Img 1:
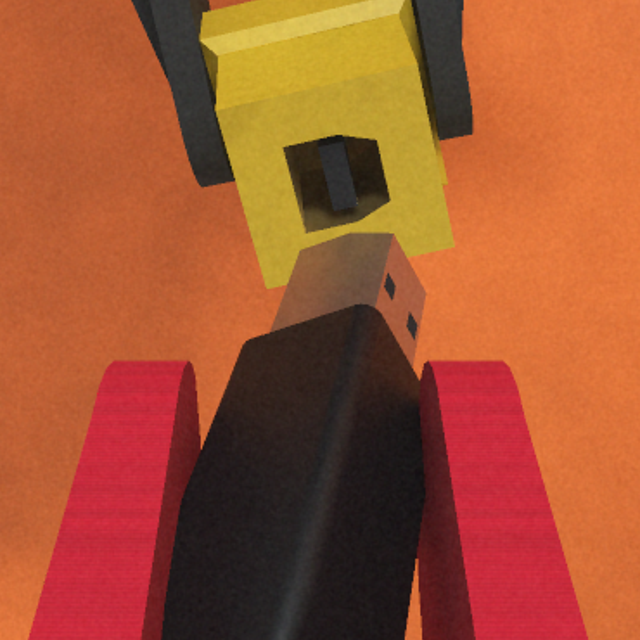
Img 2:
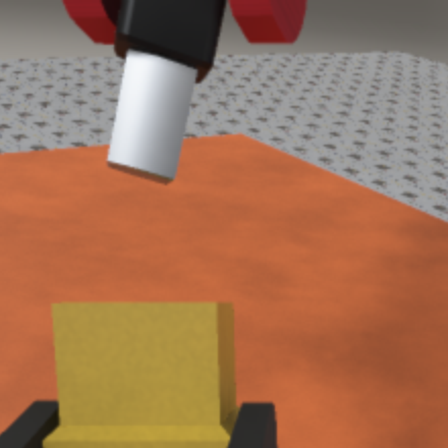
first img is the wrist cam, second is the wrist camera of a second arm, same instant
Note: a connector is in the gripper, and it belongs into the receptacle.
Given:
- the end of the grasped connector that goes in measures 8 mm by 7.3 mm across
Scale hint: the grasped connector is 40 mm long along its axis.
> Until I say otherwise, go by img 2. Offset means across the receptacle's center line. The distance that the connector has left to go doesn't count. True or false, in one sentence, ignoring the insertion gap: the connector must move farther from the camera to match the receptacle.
False, it must not move farther from the camera.
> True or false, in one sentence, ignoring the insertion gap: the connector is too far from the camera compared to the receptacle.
True, it is too far from the camera.
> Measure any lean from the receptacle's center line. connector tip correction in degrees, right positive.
14
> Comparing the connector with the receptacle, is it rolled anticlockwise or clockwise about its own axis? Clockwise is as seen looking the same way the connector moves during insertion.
Anticlockwise
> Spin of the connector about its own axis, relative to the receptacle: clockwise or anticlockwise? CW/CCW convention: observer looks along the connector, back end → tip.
Anticlockwise
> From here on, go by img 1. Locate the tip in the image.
(367, 275)
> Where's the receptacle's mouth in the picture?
(339, 180)
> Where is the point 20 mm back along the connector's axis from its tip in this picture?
(317, 462)
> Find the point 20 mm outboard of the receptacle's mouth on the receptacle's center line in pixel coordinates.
(360, 308)
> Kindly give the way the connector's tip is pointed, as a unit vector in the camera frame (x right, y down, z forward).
[0.19, -0.44, 0.88]
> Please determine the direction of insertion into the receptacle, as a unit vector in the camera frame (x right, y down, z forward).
[-0.05, -0.39, 0.92]
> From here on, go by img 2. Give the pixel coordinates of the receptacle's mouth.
(150, 302)
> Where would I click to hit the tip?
(139, 174)
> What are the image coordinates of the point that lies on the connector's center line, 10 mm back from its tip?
(157, 82)
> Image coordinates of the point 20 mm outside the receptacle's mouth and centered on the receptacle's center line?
(141, 117)
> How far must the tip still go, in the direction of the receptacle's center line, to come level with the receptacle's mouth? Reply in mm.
14 mm
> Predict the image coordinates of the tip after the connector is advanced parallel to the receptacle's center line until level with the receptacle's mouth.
(145, 302)
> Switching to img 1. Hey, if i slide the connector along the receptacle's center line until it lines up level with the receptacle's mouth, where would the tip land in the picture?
(351, 190)
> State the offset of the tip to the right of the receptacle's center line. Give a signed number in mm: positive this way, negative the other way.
1
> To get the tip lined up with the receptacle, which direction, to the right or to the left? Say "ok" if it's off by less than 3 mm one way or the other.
ok
